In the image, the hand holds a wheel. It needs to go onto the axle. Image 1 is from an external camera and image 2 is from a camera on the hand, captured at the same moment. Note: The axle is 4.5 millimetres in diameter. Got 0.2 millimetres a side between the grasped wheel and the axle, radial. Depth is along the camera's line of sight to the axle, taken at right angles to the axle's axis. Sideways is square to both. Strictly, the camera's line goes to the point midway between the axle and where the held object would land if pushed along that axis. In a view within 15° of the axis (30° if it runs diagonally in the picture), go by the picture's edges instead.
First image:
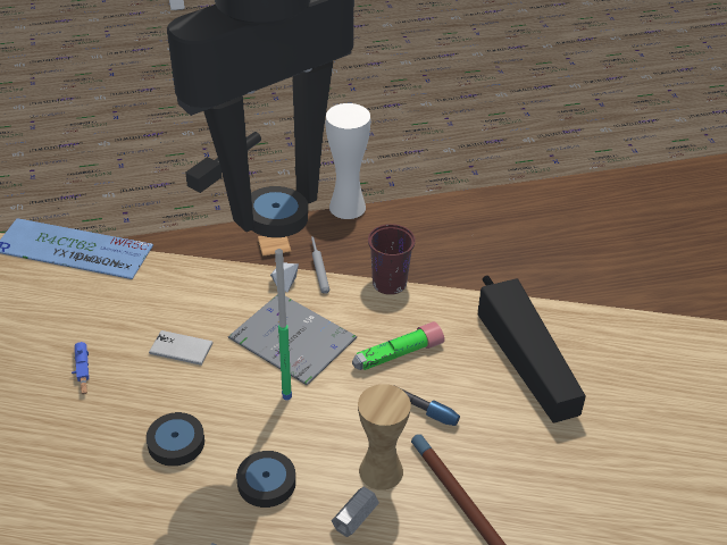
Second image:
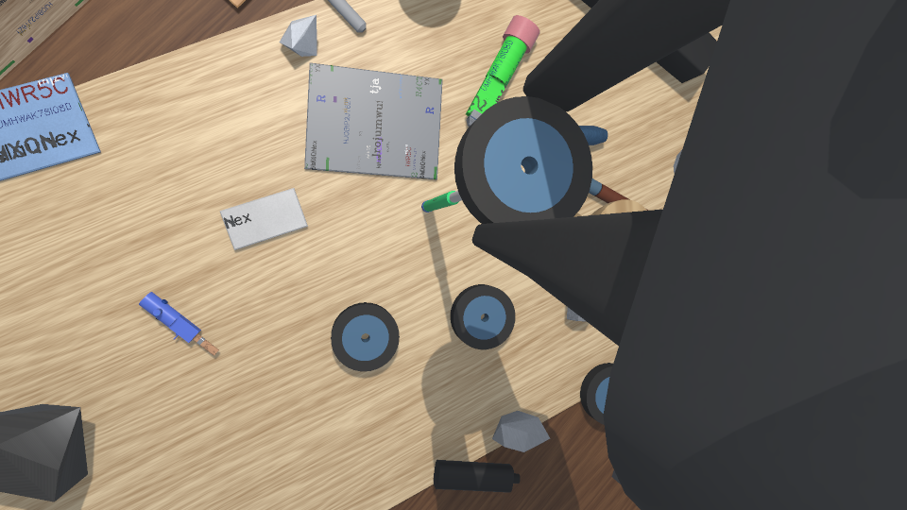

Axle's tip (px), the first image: (278, 250)
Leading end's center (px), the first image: (275, 218)
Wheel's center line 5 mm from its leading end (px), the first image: (275, 211)
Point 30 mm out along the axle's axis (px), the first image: (276, 210)
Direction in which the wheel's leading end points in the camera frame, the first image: [-0.06, 0.75, 0.66]
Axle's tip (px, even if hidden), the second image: (497, 182)
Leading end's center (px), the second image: (516, 171)
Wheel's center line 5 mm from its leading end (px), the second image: (523, 168)
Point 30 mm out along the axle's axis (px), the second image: (531, 171)
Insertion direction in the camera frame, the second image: [-0.22, -0.03, 0.98]
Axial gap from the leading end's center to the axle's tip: 23.0 mm
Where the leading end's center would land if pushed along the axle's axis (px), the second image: (493, 180)
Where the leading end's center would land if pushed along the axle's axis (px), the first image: (277, 248)

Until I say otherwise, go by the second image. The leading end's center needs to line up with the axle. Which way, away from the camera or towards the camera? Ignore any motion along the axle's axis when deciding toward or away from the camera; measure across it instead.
Away

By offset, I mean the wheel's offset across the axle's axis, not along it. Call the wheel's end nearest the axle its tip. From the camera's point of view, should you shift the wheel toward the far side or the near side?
The far side

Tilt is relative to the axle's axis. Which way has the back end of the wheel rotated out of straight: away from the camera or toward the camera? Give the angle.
Away from the camera, 2°

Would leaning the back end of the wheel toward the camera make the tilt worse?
No

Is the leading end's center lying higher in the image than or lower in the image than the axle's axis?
Higher

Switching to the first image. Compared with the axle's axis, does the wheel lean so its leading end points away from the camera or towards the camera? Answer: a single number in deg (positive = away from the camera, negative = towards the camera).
-2
